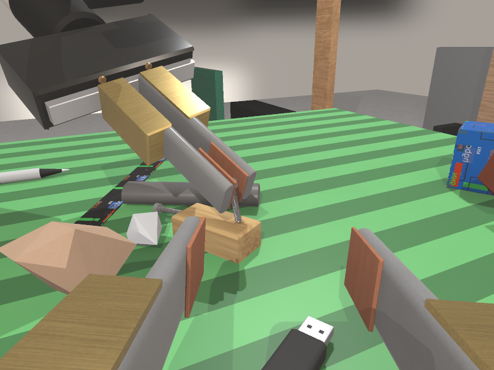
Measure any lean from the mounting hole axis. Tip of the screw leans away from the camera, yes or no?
Yes

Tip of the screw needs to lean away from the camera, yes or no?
No

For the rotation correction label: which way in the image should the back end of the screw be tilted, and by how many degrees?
Right, 8.3°

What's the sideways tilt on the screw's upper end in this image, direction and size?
Left, 8.3°
